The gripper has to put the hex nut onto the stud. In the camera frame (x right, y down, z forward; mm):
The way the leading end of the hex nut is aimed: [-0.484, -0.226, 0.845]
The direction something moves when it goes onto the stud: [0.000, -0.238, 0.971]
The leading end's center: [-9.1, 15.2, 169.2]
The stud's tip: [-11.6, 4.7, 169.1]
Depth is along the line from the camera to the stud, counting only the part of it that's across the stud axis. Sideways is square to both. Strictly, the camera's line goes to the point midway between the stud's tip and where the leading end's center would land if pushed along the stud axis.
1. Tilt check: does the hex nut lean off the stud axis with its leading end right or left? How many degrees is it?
29° left

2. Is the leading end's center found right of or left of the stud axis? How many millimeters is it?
4.5 mm right

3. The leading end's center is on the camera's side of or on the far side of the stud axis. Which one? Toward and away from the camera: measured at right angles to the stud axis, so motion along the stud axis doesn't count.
Far side
